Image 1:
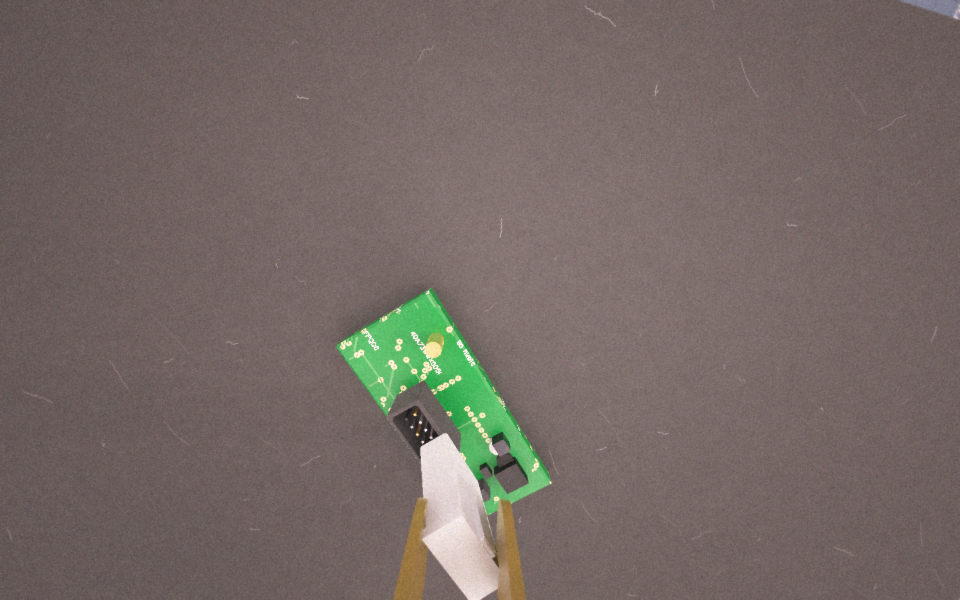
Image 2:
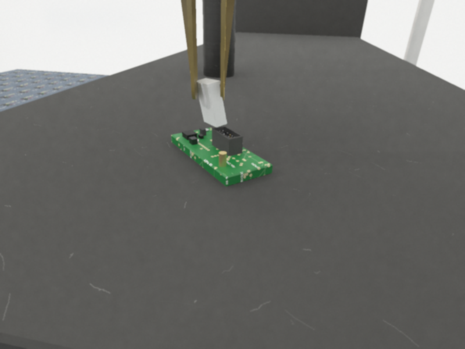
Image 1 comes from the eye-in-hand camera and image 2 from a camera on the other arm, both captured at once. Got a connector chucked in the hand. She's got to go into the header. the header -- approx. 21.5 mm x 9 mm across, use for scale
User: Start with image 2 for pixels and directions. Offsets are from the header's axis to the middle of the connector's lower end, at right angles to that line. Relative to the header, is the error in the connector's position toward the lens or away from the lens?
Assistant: Away from the lens
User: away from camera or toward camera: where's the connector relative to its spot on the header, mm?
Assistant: away from camera, 5.2 mm
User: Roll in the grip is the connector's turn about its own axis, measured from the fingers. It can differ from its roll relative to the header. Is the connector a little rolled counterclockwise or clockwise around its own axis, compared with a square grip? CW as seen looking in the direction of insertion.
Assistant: Counterclockwise
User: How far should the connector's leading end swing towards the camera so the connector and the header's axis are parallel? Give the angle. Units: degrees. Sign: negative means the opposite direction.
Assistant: -1.0
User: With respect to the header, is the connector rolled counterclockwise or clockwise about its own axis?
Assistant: Clockwise
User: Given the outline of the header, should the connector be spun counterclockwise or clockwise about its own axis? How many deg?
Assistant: 3.9° counterclockwise
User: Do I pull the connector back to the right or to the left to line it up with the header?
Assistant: right
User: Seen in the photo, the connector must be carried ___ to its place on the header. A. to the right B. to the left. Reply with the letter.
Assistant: A
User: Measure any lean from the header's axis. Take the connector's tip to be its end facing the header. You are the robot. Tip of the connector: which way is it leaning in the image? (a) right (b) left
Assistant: a
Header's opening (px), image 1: (423, 439)
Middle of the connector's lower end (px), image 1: (449, 465)
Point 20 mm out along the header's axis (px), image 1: (411, 491)
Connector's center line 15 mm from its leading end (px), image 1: (457, 508)
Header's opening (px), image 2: (227, 132)
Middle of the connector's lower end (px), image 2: (215, 122)
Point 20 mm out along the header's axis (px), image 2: (227, 103)
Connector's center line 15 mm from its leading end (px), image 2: (210, 101)
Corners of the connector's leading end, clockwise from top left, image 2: (203, 121), (214, 118), (227, 123), (216, 127)
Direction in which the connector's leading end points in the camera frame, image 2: [0.17, 0.87, 0.46]
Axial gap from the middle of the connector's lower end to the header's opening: 4.7 mm
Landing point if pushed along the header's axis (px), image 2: (215, 129)
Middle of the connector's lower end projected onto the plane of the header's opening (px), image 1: (451, 454)
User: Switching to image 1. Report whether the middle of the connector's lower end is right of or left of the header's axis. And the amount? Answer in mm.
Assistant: 8.9 mm right
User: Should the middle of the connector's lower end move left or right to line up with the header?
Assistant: Left
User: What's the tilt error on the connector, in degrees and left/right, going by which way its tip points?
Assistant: 11.2° left
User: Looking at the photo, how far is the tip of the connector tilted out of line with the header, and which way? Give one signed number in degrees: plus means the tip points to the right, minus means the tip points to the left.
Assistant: -11.2°
